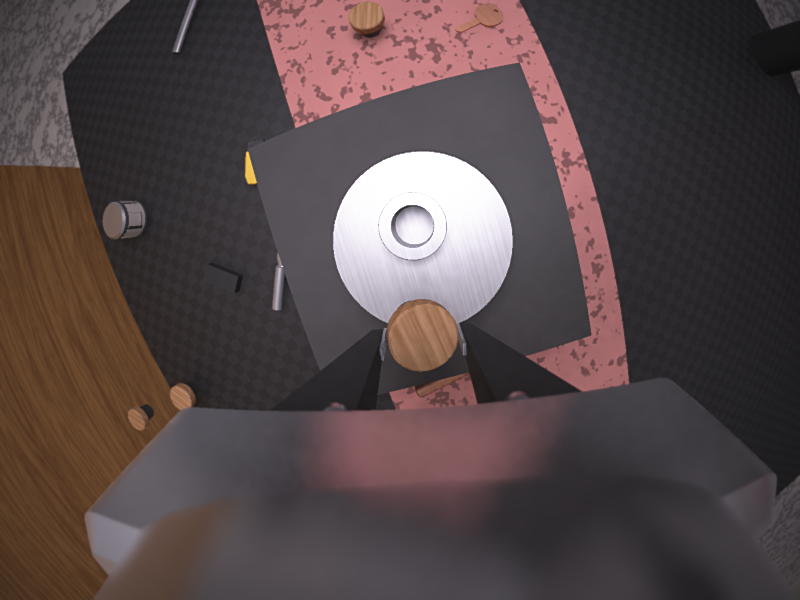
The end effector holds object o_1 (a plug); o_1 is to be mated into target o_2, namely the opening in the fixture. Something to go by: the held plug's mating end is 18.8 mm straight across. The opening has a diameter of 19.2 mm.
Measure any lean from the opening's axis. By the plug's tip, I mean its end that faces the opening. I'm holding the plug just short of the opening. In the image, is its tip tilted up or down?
Up

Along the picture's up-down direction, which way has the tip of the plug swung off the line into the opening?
Upward

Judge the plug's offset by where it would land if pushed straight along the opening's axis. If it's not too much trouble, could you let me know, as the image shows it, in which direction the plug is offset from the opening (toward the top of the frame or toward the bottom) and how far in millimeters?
Toward the bottom of the frame, 38.7 mm

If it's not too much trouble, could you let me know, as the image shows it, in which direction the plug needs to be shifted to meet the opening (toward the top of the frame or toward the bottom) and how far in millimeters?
Toward the top of the frame, 38.7 mm

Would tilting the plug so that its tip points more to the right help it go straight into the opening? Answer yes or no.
yes

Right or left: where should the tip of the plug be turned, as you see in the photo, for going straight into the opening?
right

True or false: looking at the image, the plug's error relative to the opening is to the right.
True
